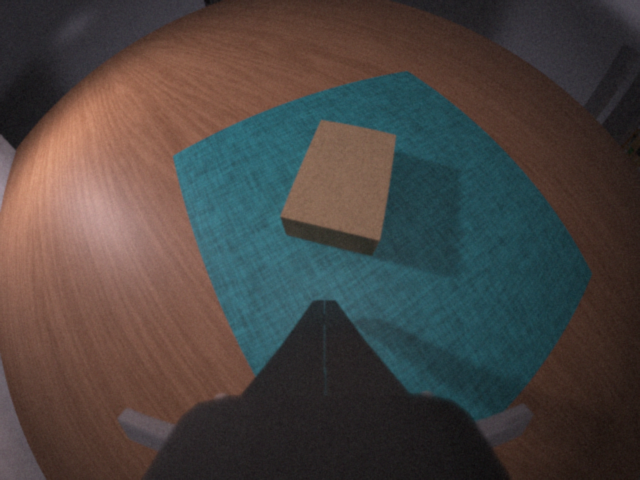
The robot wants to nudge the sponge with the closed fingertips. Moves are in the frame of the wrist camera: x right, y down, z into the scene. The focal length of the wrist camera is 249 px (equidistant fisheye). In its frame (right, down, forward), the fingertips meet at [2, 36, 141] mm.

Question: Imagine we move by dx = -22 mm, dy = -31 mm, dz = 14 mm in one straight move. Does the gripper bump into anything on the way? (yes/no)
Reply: no

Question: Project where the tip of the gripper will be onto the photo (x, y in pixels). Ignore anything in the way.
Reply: [289, 248]
